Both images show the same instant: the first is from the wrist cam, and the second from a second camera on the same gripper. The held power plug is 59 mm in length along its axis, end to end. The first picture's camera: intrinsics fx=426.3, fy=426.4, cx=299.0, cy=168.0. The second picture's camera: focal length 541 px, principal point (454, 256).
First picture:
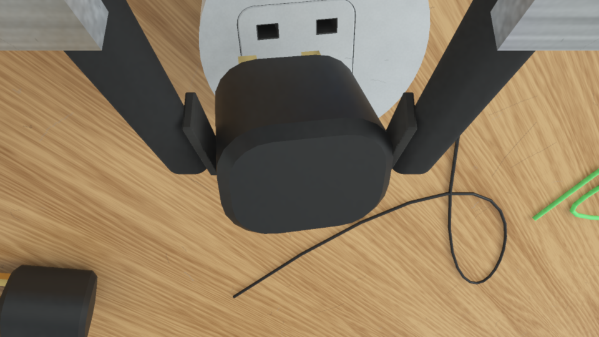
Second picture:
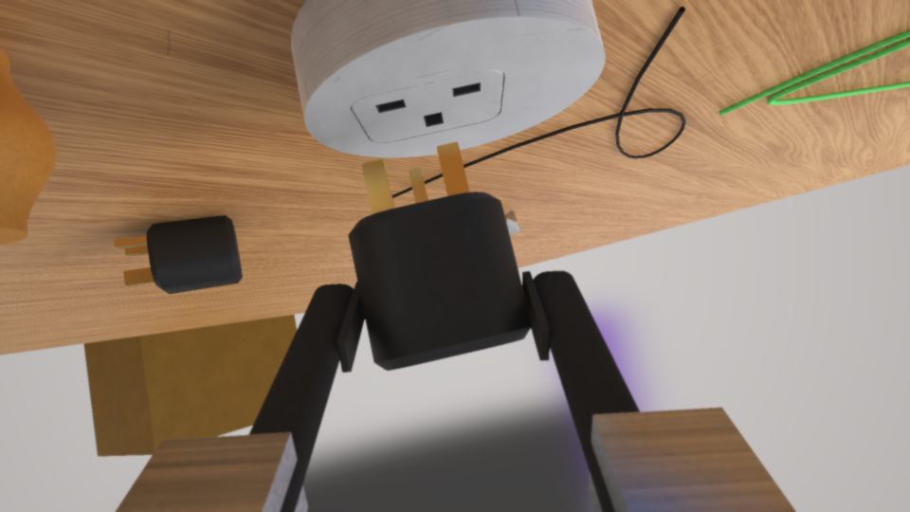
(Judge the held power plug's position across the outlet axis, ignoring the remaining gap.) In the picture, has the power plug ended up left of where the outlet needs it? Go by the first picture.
Yes
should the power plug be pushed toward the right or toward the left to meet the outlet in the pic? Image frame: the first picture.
toward the right
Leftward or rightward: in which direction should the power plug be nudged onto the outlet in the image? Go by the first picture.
Rightward
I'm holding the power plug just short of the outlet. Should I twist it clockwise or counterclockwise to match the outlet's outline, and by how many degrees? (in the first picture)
Counterclockwise, 1.8 degrees.
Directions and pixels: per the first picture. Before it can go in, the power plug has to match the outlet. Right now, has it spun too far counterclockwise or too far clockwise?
clockwise
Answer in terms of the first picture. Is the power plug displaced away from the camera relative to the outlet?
Yes
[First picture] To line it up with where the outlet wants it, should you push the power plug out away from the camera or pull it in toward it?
Pull in
